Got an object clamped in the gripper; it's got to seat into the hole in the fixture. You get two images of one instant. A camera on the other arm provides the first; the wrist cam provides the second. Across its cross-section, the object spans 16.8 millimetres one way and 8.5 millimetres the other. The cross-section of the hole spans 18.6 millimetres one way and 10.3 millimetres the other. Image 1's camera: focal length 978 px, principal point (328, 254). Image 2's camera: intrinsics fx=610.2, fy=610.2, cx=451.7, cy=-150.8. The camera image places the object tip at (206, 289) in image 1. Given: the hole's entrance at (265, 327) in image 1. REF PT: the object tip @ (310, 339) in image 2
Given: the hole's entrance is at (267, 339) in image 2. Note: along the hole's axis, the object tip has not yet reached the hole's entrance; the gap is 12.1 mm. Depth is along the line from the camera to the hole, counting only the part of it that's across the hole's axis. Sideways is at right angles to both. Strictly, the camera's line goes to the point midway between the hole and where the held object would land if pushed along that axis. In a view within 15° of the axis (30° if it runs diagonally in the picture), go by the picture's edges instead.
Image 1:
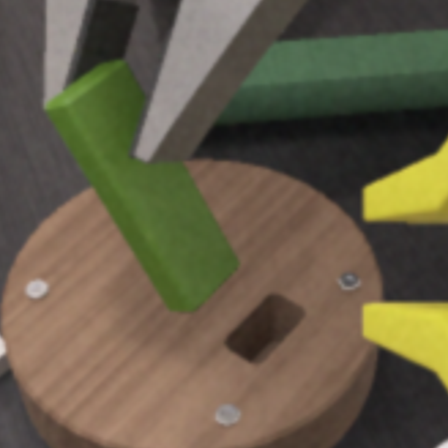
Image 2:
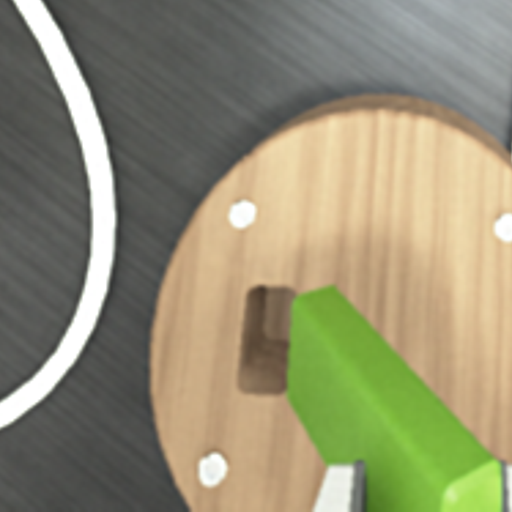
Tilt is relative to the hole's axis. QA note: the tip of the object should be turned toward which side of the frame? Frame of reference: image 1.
Left
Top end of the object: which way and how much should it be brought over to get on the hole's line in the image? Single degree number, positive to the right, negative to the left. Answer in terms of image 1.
24°
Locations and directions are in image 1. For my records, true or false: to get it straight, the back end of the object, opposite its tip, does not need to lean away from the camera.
True
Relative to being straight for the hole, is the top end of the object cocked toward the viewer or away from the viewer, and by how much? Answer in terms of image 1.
Away from the viewer, 24°
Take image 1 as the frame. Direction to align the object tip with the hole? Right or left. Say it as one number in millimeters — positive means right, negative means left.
+11.9
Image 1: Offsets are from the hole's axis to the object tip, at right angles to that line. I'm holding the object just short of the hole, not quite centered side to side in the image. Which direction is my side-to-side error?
Leftward.
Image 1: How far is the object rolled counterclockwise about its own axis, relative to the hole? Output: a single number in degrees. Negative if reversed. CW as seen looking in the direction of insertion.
+2
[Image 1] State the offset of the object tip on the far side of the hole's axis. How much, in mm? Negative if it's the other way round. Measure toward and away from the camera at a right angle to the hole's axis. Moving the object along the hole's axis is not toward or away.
+1.7
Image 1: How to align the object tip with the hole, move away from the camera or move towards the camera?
Towards
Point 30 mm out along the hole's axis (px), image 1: (264, 234)
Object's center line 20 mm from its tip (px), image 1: (159, 209)
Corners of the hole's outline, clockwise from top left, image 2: (247, 284), (299, 287), (288, 396), (234, 394)
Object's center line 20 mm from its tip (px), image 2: (361, 408)
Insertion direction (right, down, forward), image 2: [-0.03, 0.21, 0.98]
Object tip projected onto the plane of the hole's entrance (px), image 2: (323, 304)
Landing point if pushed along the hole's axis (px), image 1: (209, 324)
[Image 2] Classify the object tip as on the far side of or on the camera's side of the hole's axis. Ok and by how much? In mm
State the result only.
9.5 mm to the camera's side
